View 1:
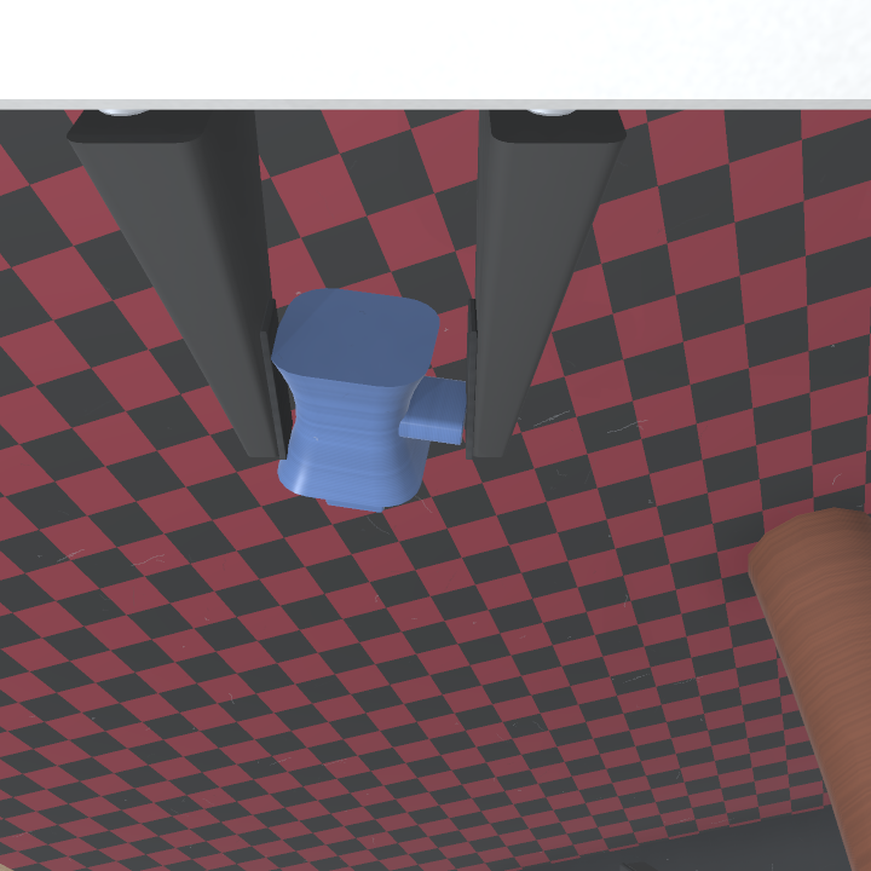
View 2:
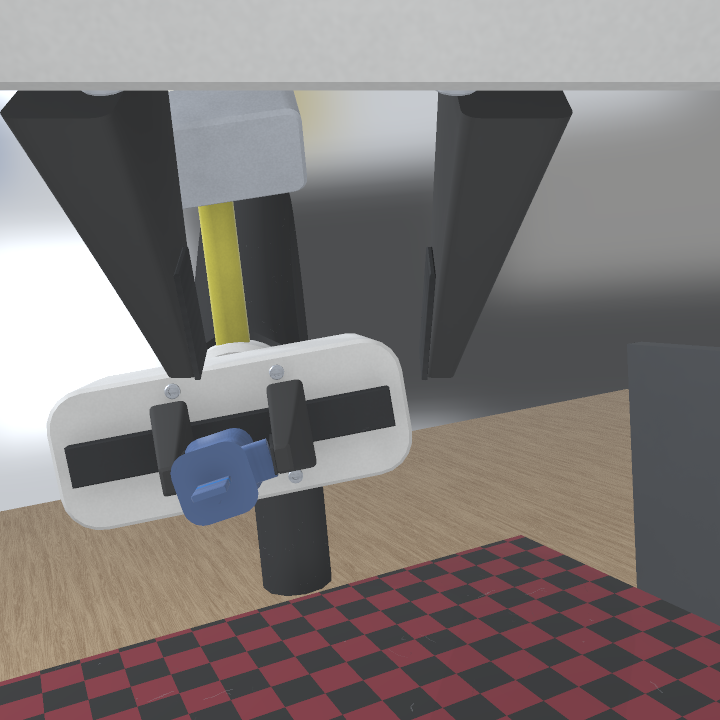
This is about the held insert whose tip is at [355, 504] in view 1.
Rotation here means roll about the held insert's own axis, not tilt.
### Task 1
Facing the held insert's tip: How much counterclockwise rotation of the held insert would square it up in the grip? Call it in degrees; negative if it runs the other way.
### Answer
-8
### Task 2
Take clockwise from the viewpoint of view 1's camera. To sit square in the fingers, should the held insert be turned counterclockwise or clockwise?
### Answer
counterclockwise
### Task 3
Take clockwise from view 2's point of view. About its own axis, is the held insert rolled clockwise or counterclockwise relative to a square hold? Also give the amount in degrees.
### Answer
counterclockwise, 8°
